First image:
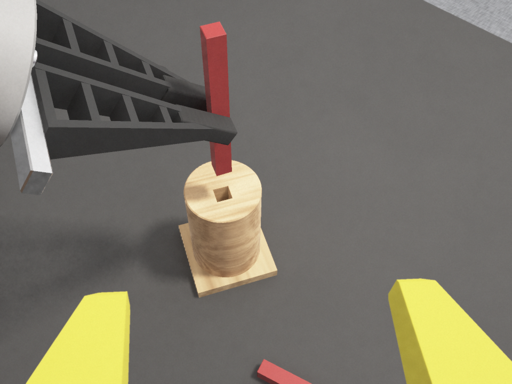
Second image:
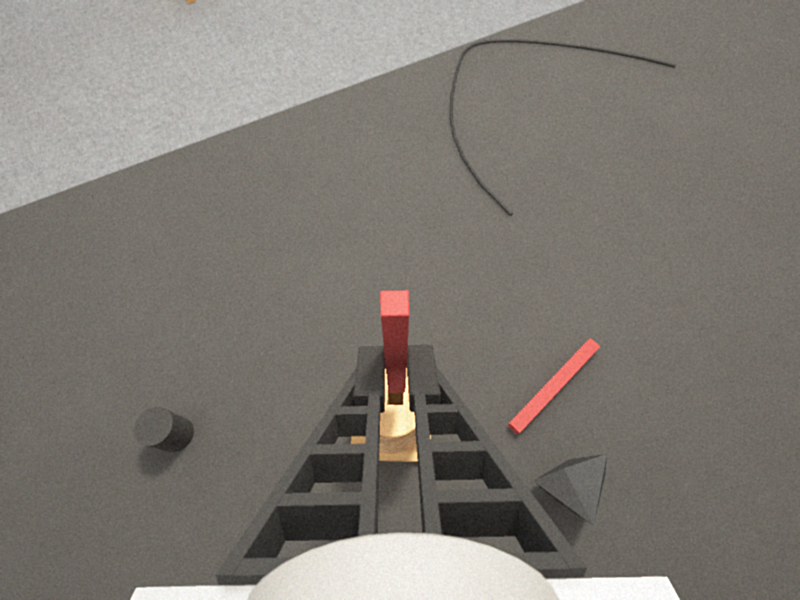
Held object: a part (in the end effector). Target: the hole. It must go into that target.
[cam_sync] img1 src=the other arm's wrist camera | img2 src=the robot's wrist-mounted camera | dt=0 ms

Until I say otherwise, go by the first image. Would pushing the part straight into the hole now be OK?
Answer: No. Roll the part 3 deg clockwise, as seen from its upper end. Then slide it straight in.
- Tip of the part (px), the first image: [221, 168]
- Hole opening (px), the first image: [222, 193]
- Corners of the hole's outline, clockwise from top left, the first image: [212, 189], [227, 185], [232, 198], [217, 202]
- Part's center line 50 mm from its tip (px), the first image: [216, 88]
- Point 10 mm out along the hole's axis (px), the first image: [221, 181]
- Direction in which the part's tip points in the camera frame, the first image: [-0.01, 0.58, 0.81]
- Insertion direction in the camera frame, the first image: [-0.01, 0.58, 0.81]
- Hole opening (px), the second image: [395, 396]
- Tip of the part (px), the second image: [396, 384]
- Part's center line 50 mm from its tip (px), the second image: [395, 341]
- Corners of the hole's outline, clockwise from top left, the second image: [387, 388], [403, 389], [403, 405], [387, 404]
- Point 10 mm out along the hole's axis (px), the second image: [395, 391]
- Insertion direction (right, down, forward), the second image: [0.01, 0.44, 0.90]
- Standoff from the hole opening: 20.7 mm
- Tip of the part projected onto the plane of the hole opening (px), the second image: [396, 396]
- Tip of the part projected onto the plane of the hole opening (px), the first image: [223, 194]
